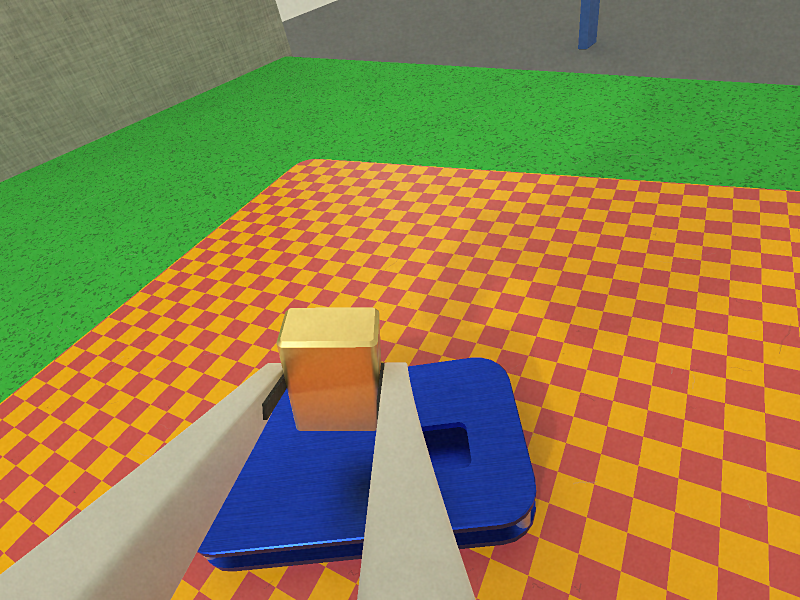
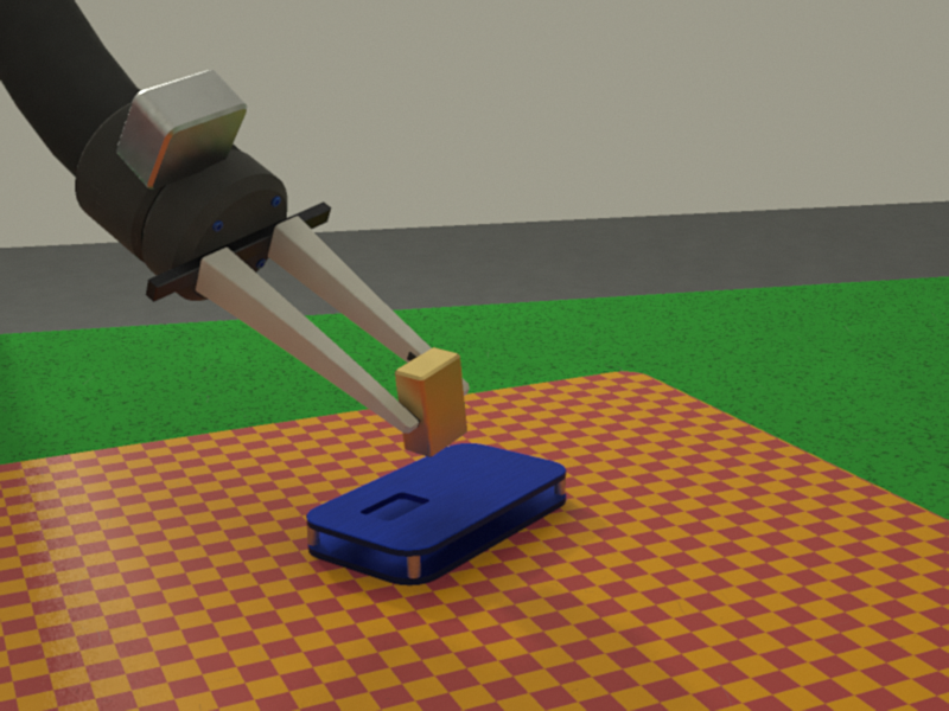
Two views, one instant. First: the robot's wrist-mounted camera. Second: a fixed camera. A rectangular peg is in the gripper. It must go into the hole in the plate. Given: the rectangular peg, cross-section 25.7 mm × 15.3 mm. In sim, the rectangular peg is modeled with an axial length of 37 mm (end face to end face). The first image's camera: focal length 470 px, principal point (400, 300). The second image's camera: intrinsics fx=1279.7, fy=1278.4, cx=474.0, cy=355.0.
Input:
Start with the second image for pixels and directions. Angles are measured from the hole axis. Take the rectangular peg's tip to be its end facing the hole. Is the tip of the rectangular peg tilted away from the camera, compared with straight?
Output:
Yes
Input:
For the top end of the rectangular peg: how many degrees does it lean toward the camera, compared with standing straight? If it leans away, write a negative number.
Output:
+9.4°
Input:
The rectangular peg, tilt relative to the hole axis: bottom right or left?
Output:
right
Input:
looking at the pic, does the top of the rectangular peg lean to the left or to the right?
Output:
left
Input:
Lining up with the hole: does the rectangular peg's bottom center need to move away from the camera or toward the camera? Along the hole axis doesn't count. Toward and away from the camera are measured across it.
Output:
toward
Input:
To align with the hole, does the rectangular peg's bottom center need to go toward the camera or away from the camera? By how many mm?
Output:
toward, 16.5 mm
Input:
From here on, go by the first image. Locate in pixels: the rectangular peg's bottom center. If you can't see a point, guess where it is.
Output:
(340, 412)
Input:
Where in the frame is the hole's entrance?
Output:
(427, 448)
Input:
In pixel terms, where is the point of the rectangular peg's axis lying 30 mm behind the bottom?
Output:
(331, 342)
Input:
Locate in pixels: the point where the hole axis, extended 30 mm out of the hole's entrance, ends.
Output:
(413, 393)
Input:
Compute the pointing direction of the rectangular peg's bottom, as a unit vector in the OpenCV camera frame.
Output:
[0.00, 0.78, 0.63]
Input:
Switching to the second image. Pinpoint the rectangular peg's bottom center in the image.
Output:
(436, 441)
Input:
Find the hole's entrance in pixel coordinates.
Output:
(395, 506)
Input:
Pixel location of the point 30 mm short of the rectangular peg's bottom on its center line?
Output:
(429, 377)
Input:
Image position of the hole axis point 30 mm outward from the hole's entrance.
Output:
(392, 436)
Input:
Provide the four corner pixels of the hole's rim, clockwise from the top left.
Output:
(357, 512), (400, 491), (432, 500), (389, 521)
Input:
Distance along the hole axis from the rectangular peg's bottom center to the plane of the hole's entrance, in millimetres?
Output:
21.4 mm
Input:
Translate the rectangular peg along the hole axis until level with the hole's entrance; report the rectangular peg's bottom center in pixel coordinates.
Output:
(437, 489)
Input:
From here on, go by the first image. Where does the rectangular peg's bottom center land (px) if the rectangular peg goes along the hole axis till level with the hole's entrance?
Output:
(357, 448)
